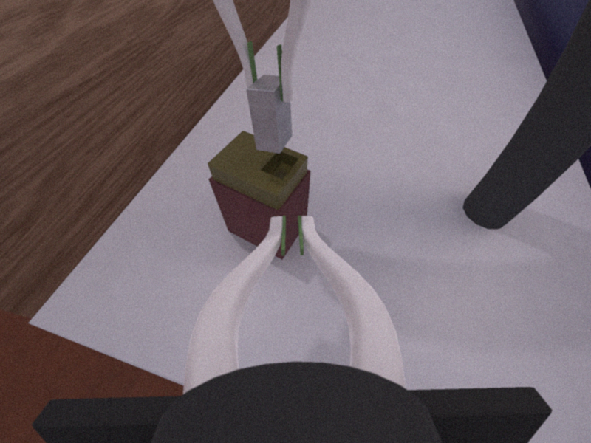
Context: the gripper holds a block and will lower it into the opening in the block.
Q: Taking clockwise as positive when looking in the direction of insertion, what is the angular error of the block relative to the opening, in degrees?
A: -10°
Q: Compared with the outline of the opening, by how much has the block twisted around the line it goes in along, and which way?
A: Anticlockwise, 10°.
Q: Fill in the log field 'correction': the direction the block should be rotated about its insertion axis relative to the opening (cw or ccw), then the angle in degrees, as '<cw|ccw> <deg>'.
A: cw 10
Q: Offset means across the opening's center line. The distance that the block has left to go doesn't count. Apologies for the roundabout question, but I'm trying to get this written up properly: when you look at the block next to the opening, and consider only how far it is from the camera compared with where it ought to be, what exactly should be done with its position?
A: Move it farther from the camera
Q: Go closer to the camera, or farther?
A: Farther.
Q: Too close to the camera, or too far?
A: Too close.
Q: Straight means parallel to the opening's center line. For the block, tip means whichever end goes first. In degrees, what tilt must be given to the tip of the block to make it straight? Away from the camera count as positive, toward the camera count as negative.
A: +10°
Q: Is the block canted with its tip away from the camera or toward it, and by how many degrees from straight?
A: Tip toward the camera, 10°
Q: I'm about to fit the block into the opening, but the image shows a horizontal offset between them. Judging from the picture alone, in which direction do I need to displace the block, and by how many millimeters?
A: Right, 3.9 mm.
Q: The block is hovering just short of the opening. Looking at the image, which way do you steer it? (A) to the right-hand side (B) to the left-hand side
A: A
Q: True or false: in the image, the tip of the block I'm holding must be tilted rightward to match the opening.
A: False
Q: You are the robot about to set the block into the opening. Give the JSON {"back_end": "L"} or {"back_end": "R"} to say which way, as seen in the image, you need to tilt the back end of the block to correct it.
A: {"back_end": "R"}
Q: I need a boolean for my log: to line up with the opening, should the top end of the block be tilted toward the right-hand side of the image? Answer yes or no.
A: yes
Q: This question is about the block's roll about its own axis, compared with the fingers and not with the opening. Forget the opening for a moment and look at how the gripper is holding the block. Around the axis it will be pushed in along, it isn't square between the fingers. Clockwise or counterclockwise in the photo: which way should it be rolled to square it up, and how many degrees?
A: clockwise, 10 degrees
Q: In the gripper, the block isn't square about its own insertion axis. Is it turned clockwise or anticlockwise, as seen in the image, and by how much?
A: anticlockwise, 10°
